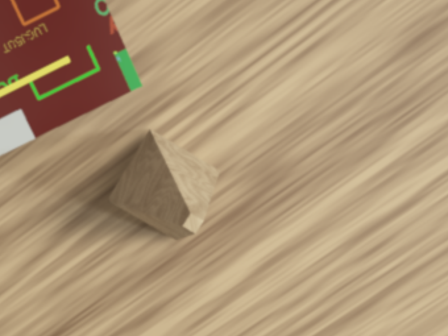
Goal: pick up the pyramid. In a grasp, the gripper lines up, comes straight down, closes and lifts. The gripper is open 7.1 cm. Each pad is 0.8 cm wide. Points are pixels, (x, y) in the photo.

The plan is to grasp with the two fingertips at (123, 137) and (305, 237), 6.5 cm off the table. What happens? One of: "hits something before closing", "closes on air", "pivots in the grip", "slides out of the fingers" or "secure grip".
closes on air
